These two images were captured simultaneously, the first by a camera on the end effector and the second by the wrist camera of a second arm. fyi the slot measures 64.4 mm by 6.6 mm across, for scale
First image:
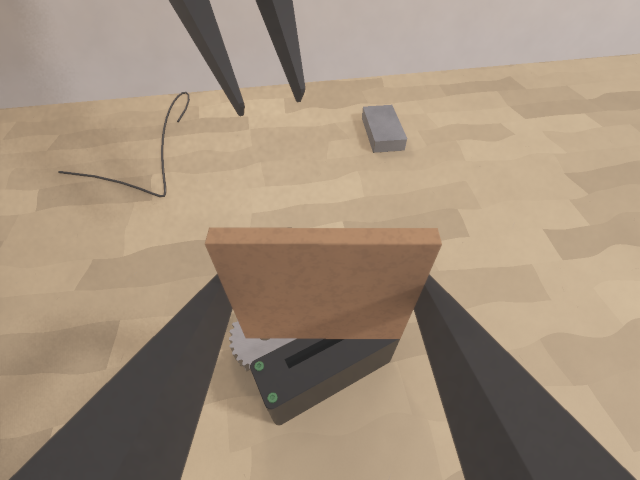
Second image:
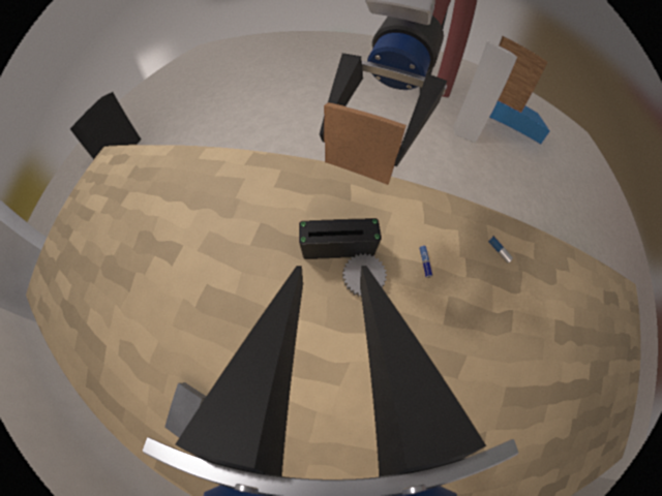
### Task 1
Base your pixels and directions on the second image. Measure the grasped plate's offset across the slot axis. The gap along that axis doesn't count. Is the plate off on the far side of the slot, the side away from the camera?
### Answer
Yes

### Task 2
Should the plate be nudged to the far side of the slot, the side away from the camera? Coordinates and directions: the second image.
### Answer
No

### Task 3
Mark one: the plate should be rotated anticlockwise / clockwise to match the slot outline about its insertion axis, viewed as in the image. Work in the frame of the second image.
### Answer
anticlockwise

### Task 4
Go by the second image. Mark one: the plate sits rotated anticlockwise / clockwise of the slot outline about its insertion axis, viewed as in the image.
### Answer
clockwise
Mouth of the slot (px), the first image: (331, 340)
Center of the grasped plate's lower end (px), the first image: (322, 332)
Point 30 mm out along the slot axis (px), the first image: (333, 319)
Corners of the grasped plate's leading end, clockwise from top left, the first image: (247, 325), (398, 325), (400, 339), (245, 338)
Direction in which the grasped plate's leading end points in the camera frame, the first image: [0.01, 0.62, 0.78]
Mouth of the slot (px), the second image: (336, 233)
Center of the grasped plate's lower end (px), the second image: (356, 171)
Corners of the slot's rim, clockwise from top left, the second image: (308, 232), (363, 229), (363, 234), (308, 237)
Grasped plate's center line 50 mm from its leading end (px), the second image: (362, 127)
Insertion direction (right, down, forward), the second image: [0.00, 0.43, 0.90]
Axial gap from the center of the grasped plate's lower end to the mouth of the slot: 7.8 cm
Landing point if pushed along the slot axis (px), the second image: (350, 216)
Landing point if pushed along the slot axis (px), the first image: (322, 386)
